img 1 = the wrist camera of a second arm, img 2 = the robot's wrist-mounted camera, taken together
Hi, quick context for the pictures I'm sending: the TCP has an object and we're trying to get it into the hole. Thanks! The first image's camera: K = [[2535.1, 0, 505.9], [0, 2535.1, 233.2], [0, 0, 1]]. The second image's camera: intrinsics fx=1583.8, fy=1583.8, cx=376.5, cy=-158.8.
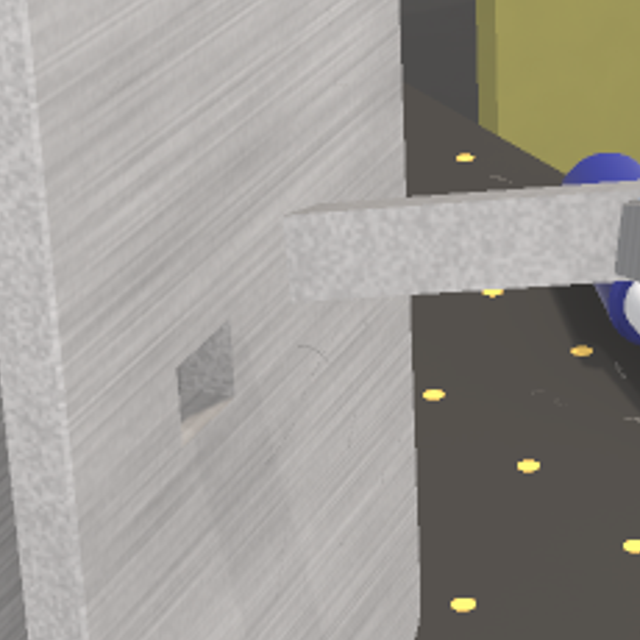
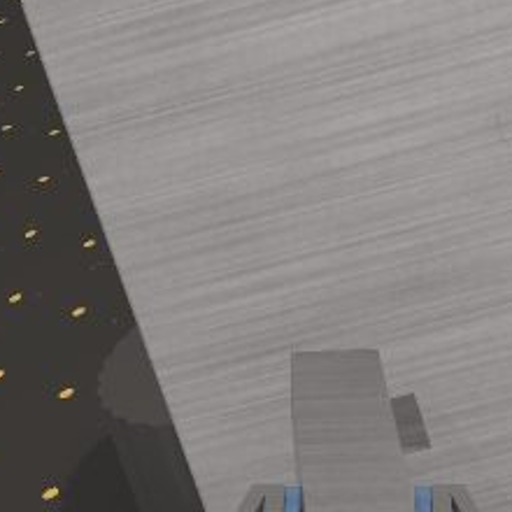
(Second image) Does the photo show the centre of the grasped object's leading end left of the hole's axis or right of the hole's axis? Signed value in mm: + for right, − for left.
-5.3
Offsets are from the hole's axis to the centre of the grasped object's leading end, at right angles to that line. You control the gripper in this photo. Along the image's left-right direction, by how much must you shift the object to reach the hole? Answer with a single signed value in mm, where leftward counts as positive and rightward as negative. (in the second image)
-5.3 mm
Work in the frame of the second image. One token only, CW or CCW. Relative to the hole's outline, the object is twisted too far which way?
CW
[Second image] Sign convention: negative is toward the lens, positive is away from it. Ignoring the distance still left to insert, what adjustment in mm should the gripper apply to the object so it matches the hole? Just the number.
12.8
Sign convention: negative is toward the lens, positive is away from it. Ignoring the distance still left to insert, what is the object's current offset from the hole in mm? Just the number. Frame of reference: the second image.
-12.8
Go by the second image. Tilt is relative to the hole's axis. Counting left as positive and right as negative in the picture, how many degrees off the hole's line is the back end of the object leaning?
-5.3°
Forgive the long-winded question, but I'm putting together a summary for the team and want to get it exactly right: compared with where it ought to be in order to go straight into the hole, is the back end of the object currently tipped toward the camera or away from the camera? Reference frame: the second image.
Toward
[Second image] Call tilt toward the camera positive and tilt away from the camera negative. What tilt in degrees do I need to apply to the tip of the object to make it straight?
+10.4°
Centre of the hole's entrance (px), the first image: (206, 382)
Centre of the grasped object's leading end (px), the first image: (305, 252)
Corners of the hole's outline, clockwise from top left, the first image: (176, 367), (229, 318), (235, 396), (182, 448)
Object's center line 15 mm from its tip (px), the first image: (486, 239)
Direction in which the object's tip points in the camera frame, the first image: [-0.97, 0.07, 0.25]
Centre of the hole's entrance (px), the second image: (381, 430)
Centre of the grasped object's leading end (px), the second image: (334, 381)
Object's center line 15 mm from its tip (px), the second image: (344, 444)
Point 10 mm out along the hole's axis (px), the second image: (380, 486)
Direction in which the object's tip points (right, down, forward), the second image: [-0.09, -0.07, 0.99]
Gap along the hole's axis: 10.3 mm
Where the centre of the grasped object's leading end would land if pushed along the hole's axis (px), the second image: (337, 329)
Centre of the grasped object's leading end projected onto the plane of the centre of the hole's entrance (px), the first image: (189, 236)
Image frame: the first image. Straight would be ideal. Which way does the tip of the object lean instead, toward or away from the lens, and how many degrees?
Toward the lens, 3.5°
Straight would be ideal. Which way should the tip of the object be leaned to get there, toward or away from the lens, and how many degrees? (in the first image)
Away from the lens, 3.5°
